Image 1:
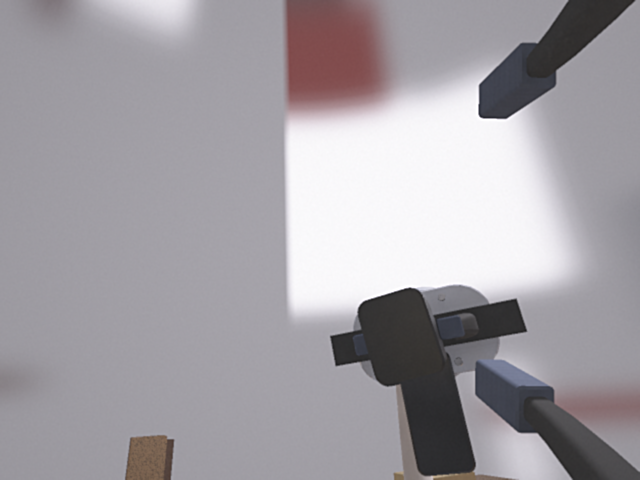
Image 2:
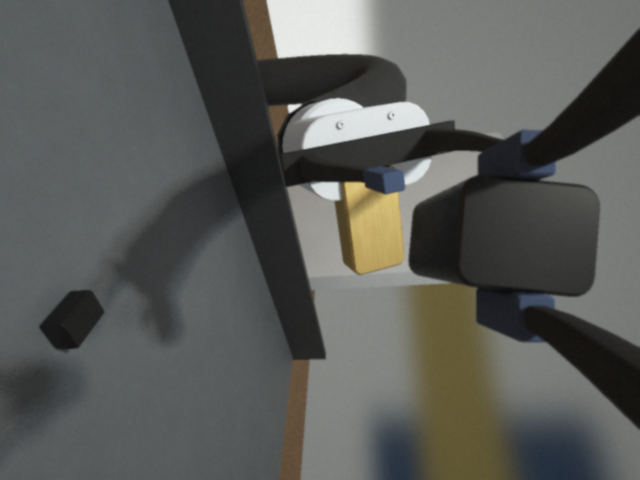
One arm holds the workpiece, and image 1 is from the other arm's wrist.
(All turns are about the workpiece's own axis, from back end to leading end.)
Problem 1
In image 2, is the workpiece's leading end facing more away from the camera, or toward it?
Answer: away

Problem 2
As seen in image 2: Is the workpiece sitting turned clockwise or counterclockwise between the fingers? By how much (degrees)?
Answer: clockwise, 4 degrees

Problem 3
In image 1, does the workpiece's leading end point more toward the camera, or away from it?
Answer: toward
